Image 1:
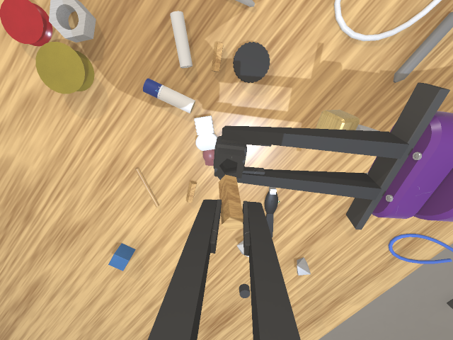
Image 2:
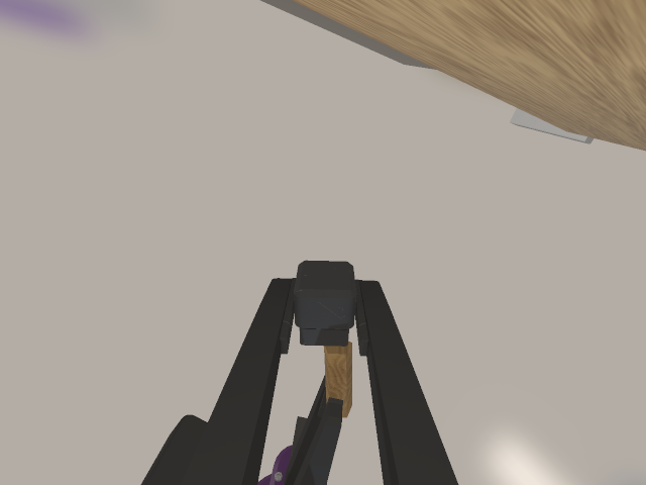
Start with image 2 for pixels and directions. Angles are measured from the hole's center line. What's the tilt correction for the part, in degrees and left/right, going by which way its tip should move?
3° right

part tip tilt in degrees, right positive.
-3

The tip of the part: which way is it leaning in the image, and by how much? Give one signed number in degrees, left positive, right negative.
3°

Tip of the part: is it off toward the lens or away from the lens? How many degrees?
Away from the lens, 8°

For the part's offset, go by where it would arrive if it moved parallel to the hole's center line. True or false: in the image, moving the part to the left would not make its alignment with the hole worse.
True
